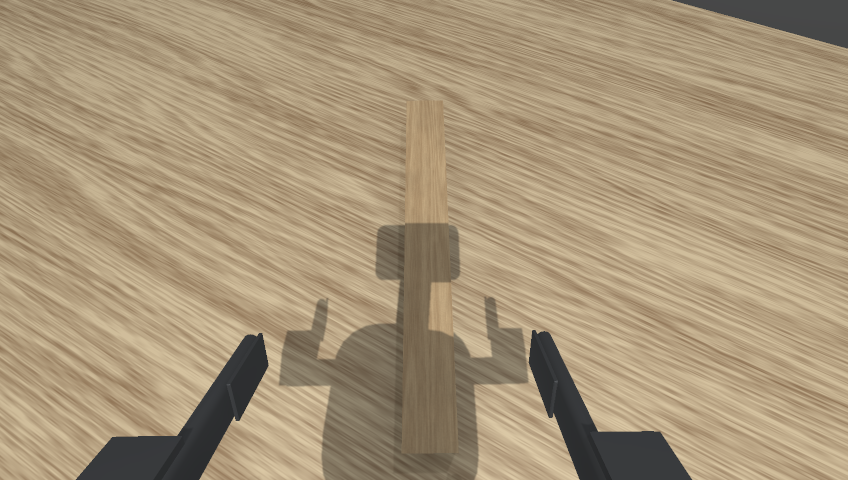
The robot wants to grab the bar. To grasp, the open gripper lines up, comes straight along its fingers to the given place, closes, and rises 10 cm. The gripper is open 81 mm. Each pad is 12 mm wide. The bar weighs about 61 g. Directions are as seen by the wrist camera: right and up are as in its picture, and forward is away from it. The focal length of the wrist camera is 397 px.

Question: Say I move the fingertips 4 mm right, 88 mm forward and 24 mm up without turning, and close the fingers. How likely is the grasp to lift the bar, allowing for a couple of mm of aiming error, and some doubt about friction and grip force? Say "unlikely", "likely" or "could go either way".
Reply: could go either way
